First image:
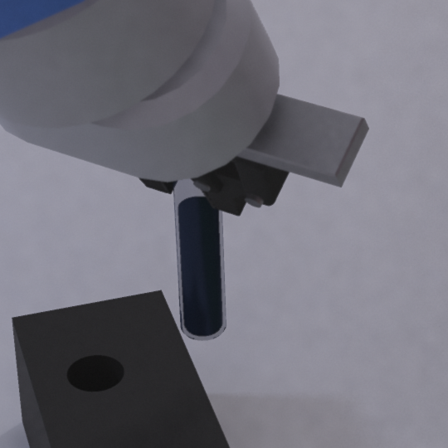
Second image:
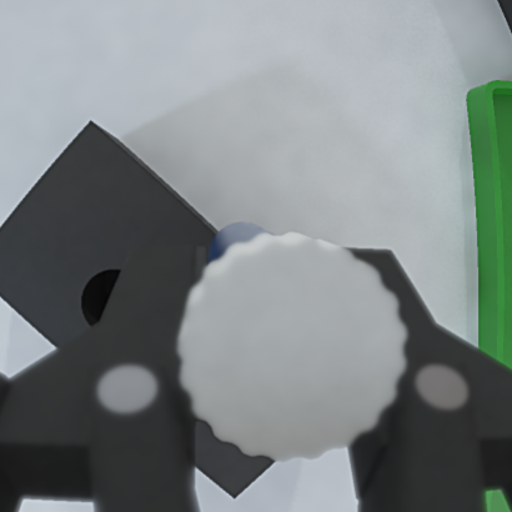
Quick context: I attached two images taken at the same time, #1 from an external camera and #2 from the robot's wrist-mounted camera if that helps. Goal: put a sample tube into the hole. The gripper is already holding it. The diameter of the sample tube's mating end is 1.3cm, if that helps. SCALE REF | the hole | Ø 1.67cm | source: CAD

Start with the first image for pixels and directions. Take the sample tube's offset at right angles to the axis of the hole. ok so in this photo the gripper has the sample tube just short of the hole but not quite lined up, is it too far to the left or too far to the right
too far to the right
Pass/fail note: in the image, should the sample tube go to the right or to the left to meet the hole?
To the left
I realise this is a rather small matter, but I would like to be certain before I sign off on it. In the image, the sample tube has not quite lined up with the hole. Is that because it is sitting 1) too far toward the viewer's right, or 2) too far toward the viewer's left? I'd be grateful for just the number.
1
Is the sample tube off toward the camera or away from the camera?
toward the camera
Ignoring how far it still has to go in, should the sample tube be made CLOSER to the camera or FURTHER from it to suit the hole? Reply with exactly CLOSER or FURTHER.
FURTHER
